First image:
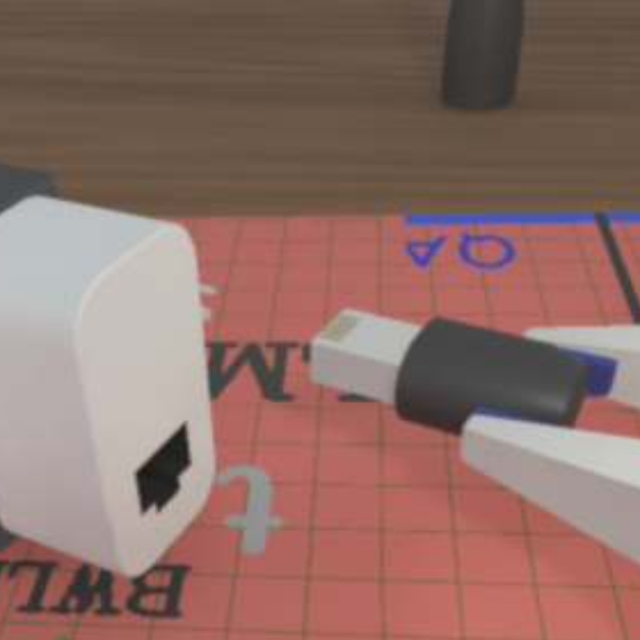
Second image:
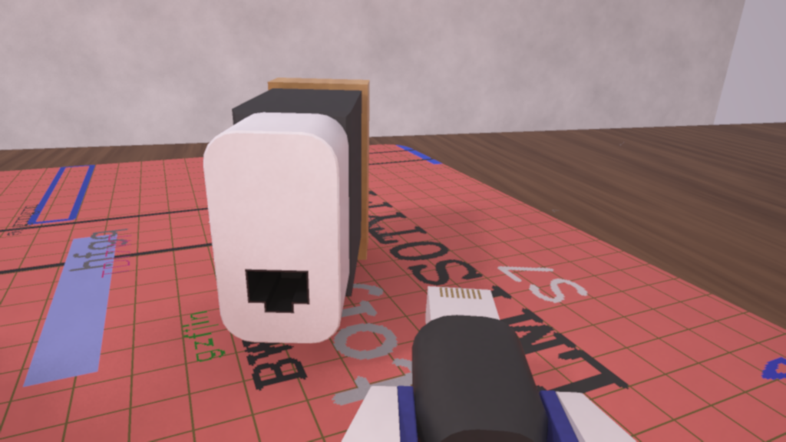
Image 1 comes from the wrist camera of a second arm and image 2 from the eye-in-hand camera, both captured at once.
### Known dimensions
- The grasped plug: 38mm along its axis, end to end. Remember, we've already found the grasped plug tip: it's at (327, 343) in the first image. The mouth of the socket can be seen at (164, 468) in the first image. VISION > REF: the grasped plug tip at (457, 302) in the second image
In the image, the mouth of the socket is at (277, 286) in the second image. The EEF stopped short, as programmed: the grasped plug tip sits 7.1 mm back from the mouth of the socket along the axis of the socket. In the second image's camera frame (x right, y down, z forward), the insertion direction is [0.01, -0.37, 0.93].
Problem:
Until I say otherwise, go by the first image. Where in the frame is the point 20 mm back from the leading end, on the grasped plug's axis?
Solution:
(449, 375)
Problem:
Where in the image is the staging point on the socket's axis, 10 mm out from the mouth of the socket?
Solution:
(227, 488)
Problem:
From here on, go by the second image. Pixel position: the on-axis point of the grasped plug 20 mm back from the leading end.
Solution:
(469, 369)
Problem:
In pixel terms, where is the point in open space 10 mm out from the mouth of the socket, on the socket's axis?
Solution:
(266, 312)
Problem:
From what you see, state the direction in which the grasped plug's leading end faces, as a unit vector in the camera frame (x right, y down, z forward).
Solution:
[0.03, -0.37, 0.93]
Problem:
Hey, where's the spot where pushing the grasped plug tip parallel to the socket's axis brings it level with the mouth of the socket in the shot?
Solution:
(453, 285)
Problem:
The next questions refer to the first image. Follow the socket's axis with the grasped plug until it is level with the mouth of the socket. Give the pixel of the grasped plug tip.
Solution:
(286, 333)
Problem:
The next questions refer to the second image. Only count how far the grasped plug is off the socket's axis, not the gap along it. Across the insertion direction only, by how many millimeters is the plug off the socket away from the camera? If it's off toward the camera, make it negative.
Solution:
-4.7 mm
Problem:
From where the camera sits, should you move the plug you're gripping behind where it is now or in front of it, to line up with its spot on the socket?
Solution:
Behind
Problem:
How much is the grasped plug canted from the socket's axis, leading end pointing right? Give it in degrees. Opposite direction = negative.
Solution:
+1.2
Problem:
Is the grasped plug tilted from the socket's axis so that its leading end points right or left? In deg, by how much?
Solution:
1.2° right
